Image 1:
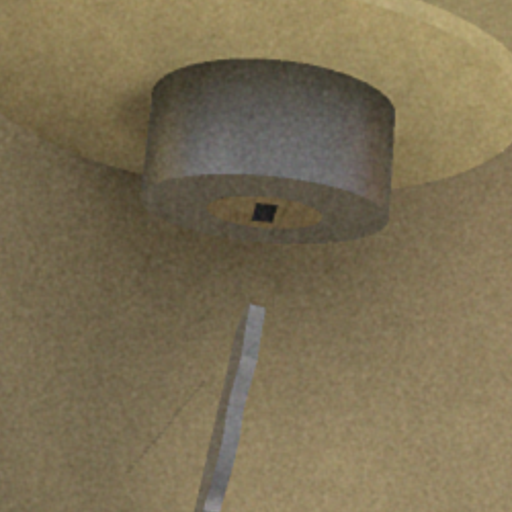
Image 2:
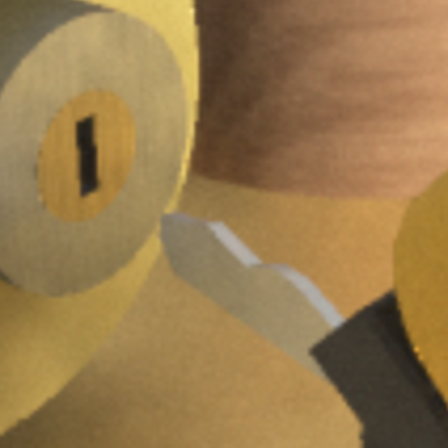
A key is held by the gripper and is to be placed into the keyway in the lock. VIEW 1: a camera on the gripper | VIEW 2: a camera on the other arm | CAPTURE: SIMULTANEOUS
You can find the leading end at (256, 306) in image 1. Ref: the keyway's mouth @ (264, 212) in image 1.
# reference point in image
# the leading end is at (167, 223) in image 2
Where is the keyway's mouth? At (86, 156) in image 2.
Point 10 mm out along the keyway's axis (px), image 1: (257, 296)
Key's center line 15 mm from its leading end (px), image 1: (227, 430)
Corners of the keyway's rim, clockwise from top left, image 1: (255, 202), (278, 204), (272, 222), (251, 220)
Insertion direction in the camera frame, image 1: [0.08, -0.97, 0.21]
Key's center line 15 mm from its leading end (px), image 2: (270, 294)
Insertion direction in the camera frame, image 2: [-0.79, -0.31, 0.53]
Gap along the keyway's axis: 10 mm
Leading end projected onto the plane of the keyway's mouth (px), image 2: (91, 194)
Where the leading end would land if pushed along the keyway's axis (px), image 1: (263, 222)
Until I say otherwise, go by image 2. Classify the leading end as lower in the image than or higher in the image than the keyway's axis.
Lower
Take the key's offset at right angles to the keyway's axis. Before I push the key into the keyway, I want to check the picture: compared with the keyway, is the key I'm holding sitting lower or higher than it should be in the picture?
lower
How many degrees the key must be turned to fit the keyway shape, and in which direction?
9° counterclockwise
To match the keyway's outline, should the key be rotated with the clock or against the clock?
against
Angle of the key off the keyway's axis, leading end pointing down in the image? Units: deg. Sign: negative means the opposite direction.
-11
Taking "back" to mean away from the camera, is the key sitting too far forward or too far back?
too far back
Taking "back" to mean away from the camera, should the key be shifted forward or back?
forward
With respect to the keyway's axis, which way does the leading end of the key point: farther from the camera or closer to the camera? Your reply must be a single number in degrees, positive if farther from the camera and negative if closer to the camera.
2
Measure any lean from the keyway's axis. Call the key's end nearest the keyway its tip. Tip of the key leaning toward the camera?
No
